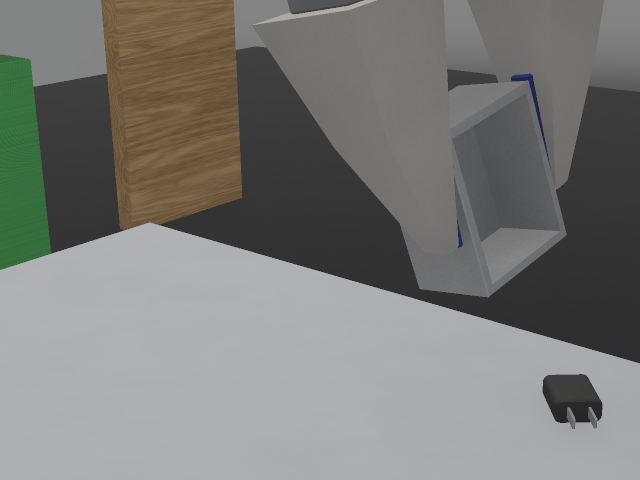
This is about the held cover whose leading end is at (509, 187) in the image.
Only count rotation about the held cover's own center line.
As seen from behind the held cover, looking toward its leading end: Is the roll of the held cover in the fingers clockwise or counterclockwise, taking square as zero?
Clockwise

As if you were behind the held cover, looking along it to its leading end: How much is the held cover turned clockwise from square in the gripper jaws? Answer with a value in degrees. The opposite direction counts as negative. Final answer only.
4

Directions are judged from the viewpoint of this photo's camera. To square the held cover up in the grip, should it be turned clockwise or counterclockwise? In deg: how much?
Clockwise, 4°
